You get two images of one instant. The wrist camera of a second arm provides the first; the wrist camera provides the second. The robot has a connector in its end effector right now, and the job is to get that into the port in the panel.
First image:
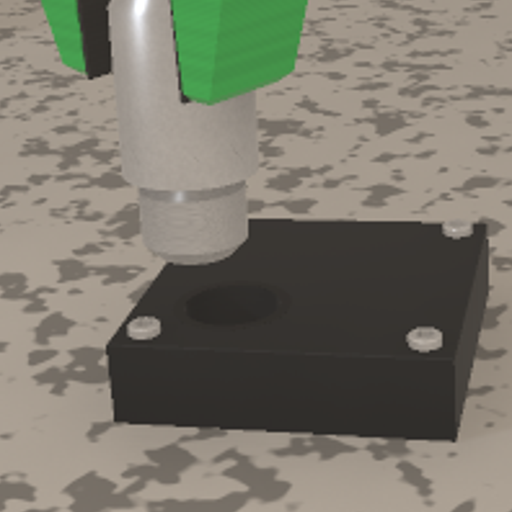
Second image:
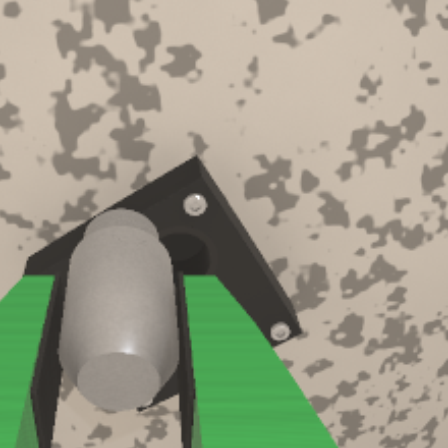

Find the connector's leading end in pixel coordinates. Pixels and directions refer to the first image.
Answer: [196, 251]
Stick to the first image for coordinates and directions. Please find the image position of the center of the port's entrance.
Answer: [232, 304]
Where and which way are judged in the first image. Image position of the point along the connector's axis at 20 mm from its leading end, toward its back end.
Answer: [188, 133]
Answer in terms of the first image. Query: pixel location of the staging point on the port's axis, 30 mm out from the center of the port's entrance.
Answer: [219, 150]
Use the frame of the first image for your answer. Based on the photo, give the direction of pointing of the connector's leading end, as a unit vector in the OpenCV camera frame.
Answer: [0.05, 0.94, 0.33]
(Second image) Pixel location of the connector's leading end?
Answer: [121, 236]
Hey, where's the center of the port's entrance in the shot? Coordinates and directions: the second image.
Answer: [179, 260]
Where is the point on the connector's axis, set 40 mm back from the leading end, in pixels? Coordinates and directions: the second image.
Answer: [119, 351]
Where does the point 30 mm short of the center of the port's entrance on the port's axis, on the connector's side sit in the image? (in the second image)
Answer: [185, 326]
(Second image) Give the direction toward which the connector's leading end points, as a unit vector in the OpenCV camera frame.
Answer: [-0.02, -0.61, 0.79]
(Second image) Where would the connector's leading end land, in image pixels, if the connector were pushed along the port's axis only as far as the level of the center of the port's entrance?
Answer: [123, 196]
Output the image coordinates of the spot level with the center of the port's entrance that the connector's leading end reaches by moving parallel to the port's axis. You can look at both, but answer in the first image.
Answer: [206, 366]
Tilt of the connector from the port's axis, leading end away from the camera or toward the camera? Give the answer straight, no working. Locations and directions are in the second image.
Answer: Toward
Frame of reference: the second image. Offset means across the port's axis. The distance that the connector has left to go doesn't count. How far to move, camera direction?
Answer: 20.4 mm away from the camera.
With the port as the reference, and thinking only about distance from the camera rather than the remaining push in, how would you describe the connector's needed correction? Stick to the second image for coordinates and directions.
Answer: Further from the camera
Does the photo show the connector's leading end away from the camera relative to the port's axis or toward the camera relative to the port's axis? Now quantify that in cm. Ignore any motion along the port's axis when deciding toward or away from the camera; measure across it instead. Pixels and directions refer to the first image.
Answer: Toward, 2.43 cm
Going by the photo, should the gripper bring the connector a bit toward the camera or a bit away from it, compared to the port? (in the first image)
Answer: A bit away from the camera, 24.3 mm.
